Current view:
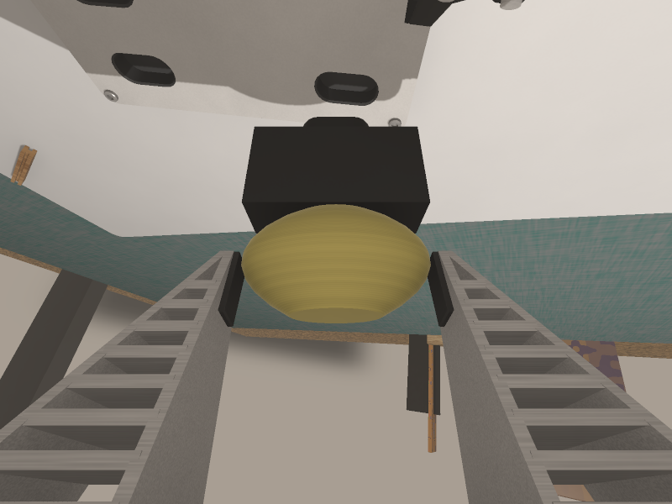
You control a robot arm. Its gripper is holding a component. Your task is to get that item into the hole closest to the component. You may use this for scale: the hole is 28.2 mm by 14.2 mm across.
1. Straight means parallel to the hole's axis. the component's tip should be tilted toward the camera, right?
yes

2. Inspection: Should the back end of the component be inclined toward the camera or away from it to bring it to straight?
The back end should be inclined 3° away from the camera.

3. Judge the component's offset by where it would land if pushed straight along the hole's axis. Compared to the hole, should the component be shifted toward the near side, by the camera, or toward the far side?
Toward the far side, 6.8 mm.

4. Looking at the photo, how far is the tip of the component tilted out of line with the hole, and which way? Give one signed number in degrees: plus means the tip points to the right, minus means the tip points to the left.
-8°

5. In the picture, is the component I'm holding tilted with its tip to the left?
Yes
